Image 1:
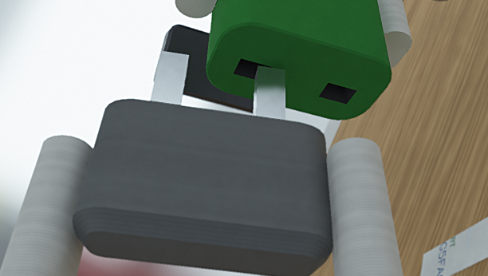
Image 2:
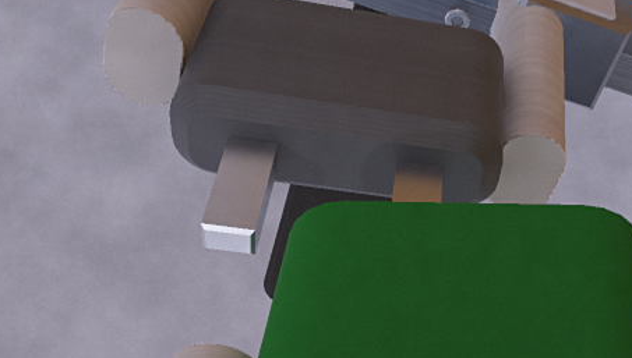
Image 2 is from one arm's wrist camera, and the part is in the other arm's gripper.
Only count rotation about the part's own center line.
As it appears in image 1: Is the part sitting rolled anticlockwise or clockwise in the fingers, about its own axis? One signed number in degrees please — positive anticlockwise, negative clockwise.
-10

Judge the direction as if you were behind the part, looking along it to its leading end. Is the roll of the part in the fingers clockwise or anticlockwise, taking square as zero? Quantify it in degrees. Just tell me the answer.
10 degrees clockwise

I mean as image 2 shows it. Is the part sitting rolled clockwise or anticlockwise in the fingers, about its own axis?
Anticlockwise

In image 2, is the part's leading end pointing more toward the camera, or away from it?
Toward

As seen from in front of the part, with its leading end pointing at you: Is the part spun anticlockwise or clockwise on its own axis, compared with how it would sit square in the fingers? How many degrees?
10 degrees anticlockwise
